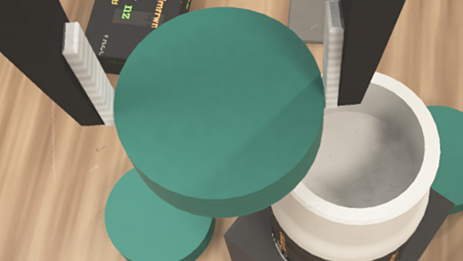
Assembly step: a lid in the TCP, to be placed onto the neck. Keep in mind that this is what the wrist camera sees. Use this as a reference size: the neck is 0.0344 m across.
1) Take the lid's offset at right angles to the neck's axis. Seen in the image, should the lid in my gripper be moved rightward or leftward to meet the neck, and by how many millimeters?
Rightward, 25.9 mm
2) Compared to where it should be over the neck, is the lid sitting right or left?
left
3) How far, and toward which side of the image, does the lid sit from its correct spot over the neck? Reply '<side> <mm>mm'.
left 25.9mm
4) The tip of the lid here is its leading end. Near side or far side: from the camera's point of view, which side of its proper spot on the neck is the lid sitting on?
Near side
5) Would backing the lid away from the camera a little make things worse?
No
